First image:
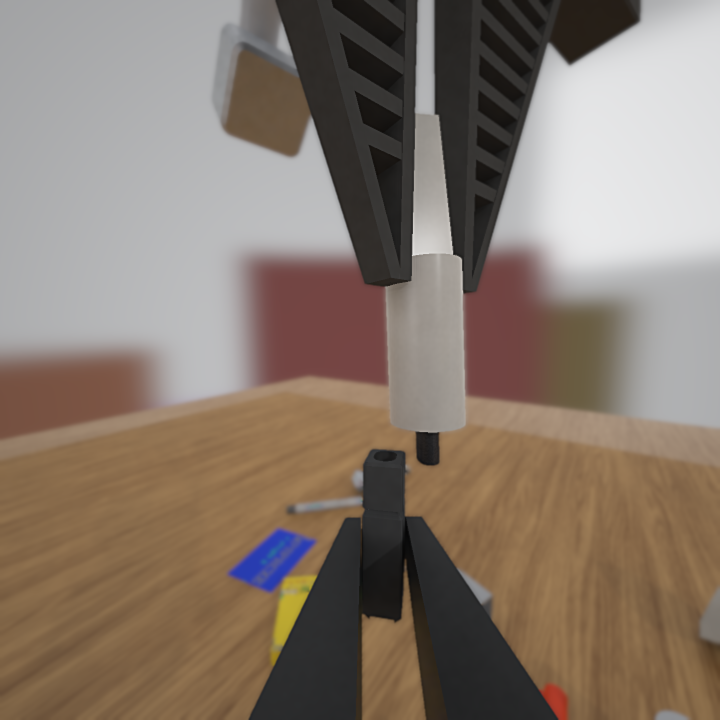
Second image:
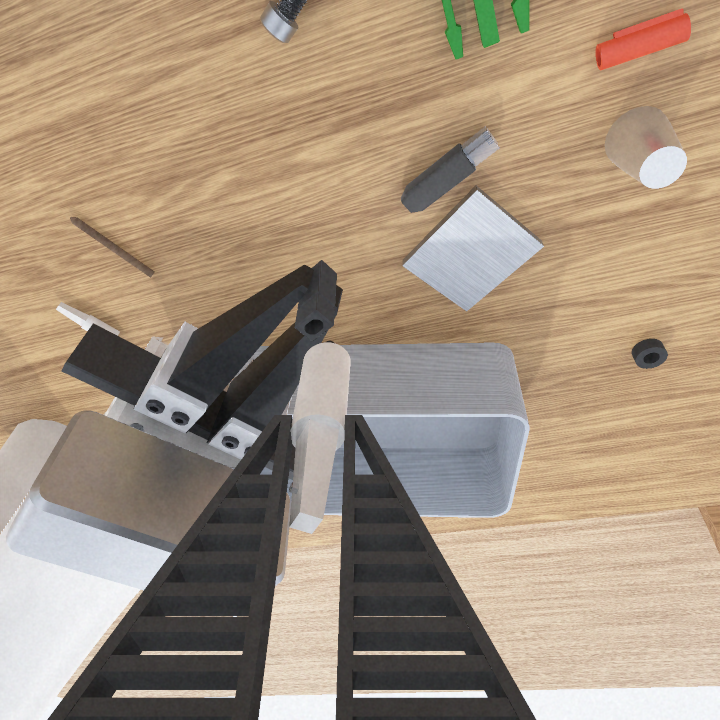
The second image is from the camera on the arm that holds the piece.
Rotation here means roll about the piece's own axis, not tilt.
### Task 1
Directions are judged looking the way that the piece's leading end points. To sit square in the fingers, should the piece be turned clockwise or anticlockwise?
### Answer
Anticlockwise
